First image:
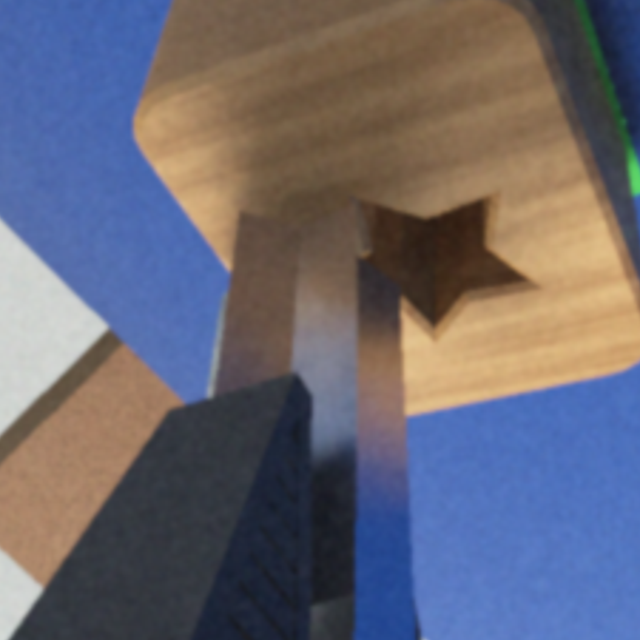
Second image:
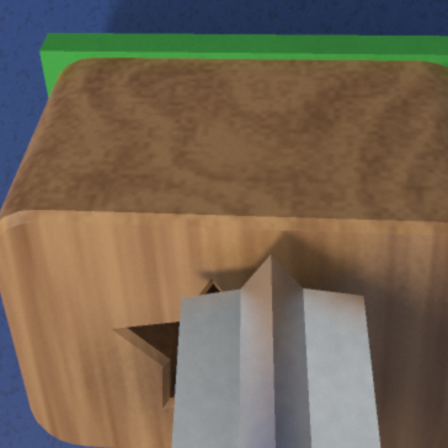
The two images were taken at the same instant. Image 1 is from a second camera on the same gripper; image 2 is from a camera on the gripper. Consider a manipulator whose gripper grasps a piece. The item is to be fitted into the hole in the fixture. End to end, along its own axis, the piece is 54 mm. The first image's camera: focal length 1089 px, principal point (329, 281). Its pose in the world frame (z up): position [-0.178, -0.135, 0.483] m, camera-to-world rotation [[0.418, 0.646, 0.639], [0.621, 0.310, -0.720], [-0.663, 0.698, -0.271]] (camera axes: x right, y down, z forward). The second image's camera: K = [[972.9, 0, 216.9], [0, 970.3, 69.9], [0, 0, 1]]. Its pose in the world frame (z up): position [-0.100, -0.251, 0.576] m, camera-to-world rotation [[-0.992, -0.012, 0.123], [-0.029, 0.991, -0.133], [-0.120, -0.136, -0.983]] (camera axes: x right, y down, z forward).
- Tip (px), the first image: (307, 269)
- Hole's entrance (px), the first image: (429, 265)
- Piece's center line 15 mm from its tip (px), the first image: (302, 351)
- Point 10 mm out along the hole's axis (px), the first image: (428, 324)
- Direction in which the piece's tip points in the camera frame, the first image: [0.02, -0.65, 0.76]
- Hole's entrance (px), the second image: (218, 356)
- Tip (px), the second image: (272, 314)
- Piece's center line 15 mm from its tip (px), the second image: (274, 420)
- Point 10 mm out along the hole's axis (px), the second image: (210, 416)
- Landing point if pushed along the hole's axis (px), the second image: (274, 293)
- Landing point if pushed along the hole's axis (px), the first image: (309, 248)
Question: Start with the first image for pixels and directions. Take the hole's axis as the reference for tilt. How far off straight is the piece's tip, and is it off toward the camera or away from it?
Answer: 7°, away from the camera
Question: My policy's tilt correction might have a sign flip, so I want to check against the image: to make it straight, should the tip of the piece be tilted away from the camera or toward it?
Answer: The tip should be tilted toward the camera.
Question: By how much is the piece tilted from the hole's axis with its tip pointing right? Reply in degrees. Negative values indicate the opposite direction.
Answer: -3
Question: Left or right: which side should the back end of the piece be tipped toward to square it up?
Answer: Left
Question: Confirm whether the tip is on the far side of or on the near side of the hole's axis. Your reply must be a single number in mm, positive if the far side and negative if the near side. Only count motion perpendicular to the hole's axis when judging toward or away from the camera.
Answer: -1.5
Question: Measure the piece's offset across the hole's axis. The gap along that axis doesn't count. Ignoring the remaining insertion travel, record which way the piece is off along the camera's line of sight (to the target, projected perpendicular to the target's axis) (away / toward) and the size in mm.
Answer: Toward, 1.5 mm
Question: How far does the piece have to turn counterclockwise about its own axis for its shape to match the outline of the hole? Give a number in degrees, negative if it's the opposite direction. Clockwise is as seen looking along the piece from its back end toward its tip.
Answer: 1
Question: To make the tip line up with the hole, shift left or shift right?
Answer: Right
